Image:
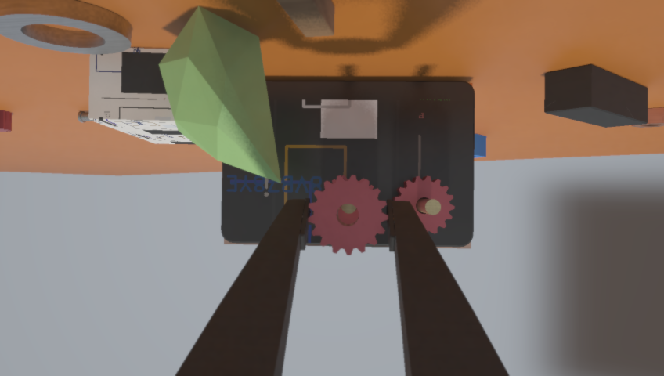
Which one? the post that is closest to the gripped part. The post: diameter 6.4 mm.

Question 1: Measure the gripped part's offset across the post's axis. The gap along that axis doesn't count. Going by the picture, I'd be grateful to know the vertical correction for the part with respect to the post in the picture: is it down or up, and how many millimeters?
Up, 2.5 mm

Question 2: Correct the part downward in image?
No

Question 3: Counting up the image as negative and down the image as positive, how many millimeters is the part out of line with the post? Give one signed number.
+2.5 mm
